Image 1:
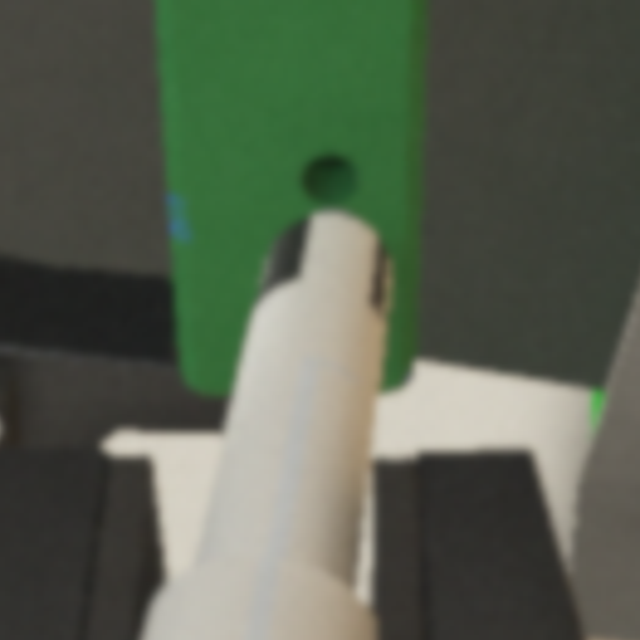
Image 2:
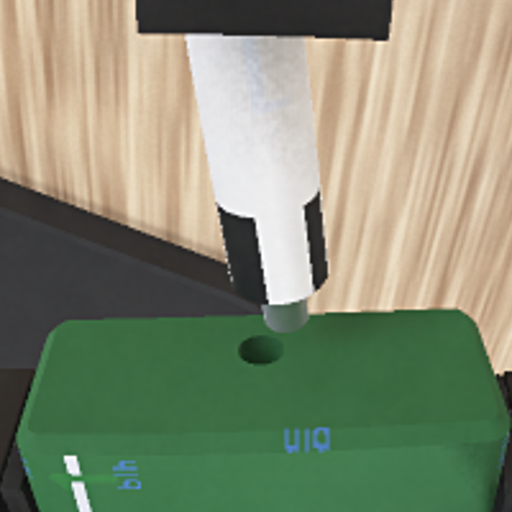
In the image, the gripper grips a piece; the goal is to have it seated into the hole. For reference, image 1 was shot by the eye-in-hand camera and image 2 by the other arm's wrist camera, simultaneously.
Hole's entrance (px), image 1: [330, 180]
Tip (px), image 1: [335, 232]
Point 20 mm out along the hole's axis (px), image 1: [328, 377]
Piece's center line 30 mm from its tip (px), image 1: [283, 532]
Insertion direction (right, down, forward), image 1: [-0.01, -0.55, 0.84]
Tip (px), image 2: [286, 318]
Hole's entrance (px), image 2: [261, 349]
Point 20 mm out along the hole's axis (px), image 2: [251, 122]
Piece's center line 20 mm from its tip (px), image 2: [253, 92]
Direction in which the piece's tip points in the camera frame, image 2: [0.10, 0.80, 0.60]
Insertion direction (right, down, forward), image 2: [0.00, 0.85, 0.53]
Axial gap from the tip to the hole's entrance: 0.0029 m
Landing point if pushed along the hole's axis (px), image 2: [287, 346]
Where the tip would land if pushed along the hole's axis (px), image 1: [335, 208]
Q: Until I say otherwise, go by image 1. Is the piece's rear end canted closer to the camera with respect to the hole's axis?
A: Yes
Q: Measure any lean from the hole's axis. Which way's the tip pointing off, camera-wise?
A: Away from the camera.
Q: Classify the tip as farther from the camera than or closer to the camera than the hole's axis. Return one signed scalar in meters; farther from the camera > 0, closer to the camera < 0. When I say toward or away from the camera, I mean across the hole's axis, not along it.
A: 0.0022
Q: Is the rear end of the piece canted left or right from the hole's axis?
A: Left
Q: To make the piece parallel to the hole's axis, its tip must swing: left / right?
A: Left
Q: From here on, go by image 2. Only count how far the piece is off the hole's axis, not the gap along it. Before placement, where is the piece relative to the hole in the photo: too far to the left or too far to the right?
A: It's too far to the right.
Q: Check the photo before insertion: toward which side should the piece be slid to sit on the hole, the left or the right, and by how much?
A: The left, 2.2 mm
